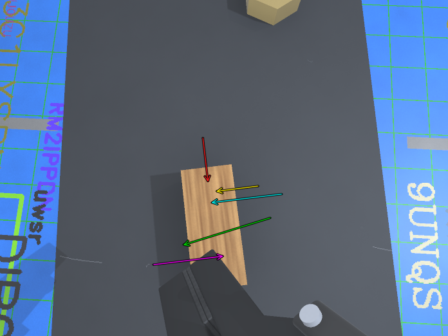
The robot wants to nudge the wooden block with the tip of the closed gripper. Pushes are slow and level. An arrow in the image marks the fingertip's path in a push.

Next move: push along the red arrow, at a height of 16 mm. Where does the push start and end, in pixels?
From (202, 137) to (207, 181)

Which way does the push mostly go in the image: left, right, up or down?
down

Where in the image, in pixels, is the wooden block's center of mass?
(213, 226)

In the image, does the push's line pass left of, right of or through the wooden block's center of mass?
Through it

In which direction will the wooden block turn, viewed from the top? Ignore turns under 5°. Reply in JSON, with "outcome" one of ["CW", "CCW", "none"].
{"outcome": "none"}
